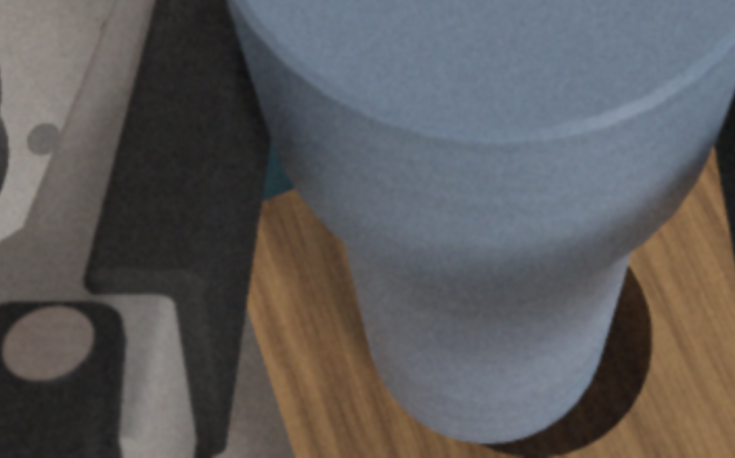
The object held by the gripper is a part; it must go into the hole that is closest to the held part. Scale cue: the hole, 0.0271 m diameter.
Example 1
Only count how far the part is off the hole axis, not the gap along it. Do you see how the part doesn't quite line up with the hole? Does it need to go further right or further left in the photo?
It needs to go further right.

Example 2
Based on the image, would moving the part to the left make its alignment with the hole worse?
Yes

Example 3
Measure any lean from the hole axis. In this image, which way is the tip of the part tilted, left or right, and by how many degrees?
Left, 2.3 degrees

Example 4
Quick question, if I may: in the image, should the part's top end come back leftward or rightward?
It should come back 2.3° leftward.
